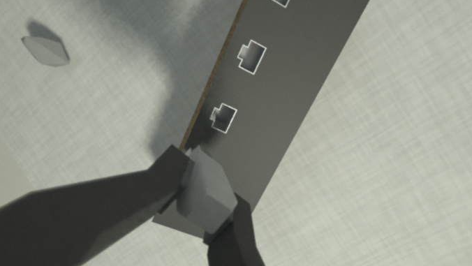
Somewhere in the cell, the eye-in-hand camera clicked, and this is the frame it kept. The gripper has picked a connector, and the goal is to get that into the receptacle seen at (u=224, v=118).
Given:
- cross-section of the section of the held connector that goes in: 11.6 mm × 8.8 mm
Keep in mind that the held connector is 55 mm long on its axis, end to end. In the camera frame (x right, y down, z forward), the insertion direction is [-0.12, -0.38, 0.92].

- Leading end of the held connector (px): (196, 158)
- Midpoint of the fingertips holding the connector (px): (202, 187)
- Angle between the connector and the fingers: 13 deg
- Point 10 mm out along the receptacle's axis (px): (223, 124)
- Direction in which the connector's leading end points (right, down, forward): [-0.27, -0.31, 0.91]

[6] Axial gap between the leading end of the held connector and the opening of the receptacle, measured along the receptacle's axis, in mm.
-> Hard to tell from nearly end-on: probably 4 to 20 mm. A look from the side would help.
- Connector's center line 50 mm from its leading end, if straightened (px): (181, 218)
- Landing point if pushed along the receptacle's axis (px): (198, 150)

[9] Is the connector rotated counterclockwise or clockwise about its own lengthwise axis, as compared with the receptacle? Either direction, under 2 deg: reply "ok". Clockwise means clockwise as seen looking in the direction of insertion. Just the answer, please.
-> Clockwise

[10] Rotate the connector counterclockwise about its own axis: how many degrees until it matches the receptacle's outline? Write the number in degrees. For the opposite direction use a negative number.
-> 16

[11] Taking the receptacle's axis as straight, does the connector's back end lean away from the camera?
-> No

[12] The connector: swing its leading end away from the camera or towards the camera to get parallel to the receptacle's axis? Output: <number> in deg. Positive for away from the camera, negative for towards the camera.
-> -5

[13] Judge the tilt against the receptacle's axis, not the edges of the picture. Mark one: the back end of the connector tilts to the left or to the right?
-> right

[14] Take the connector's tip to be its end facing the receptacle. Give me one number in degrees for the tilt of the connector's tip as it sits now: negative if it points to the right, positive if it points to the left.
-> +8°

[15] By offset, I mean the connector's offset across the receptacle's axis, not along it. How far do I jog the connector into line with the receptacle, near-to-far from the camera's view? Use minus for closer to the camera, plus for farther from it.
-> -17.9 mm

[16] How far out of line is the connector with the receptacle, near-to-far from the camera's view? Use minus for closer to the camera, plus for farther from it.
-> +17.9 mm
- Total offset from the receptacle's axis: 20.2 mm
